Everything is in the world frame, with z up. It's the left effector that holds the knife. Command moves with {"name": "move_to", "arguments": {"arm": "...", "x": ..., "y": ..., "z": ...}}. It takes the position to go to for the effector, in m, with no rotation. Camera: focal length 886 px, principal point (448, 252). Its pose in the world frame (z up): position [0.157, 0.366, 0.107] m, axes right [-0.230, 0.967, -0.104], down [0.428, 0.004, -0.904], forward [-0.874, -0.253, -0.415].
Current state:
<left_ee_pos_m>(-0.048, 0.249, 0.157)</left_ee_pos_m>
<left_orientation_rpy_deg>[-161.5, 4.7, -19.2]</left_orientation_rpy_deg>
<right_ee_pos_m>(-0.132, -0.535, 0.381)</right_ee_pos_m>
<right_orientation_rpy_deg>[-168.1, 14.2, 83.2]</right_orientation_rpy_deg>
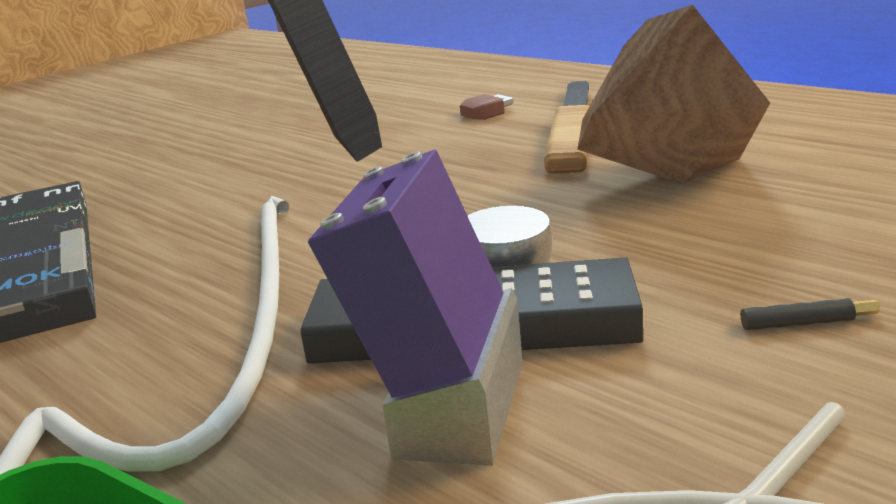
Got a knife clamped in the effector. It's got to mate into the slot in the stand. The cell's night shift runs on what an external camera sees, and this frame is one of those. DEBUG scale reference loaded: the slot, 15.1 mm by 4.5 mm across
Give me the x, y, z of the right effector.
(-0.132, -0.535, 0.381)
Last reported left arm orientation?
[-161.5, 4.7, -19.2]
